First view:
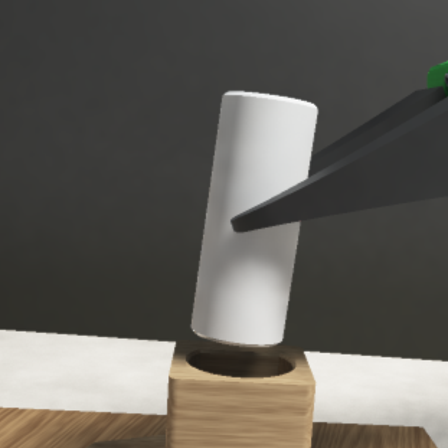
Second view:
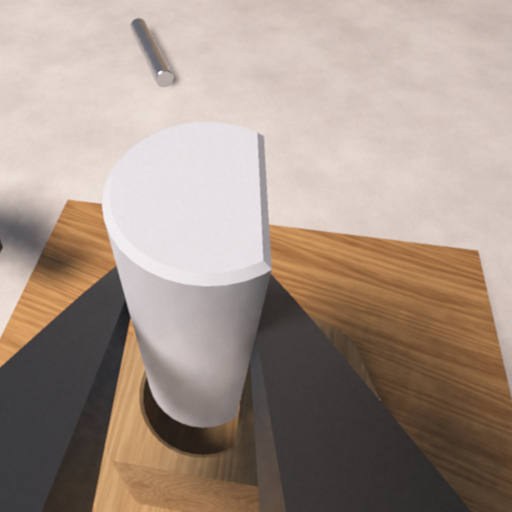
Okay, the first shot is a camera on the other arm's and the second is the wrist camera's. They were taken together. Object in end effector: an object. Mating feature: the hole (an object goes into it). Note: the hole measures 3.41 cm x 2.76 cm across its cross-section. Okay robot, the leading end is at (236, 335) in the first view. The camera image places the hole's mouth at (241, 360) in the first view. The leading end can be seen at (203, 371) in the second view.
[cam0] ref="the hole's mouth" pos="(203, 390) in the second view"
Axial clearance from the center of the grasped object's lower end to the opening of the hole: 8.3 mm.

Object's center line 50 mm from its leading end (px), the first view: (258, 181)
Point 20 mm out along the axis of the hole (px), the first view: (244, 300)
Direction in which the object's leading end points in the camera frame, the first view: [-0.14, 0.98, 0.14]
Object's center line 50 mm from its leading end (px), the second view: (205, 279)
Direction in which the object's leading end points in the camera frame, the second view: [-0.02, 0.56, 0.83]
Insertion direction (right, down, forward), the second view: [0.00, 0.62, 0.78]
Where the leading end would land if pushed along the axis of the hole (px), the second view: (204, 383)
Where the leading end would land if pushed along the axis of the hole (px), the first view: (234, 360)

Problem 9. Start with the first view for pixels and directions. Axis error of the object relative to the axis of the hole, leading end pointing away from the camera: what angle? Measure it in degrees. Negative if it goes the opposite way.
-2.1

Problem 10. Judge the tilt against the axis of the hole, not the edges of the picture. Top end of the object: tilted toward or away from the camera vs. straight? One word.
away

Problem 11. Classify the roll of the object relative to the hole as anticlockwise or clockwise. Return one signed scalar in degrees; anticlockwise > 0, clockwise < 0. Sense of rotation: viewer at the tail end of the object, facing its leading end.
8.3

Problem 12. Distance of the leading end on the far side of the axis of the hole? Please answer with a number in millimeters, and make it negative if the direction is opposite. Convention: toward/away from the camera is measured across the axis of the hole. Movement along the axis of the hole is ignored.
-0.2

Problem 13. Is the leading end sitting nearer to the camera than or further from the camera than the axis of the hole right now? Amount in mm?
Nearer, 0.2 mm

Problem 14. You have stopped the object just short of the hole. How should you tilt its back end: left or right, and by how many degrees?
Left, 4.6°

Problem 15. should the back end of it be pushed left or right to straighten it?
left

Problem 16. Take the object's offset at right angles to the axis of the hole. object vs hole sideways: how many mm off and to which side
2.0 mm, left

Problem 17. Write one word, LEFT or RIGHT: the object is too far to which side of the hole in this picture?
LEFT

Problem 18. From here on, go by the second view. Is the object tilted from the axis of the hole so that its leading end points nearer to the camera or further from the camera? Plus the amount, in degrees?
Further, 5.0°

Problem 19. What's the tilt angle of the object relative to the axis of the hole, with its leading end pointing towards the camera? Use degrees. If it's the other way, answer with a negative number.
-5.0
